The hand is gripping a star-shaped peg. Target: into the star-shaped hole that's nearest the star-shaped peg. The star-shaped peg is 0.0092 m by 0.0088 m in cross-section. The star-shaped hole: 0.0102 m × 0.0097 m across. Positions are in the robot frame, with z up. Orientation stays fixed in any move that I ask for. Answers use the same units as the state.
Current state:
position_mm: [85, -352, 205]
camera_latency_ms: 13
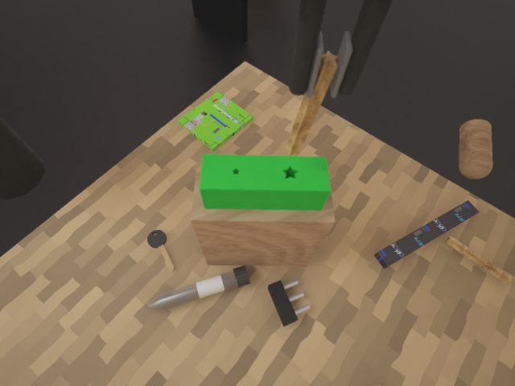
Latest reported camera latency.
13 ms
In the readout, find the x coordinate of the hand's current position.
85
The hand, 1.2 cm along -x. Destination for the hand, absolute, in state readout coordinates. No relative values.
[73, -352, 205]
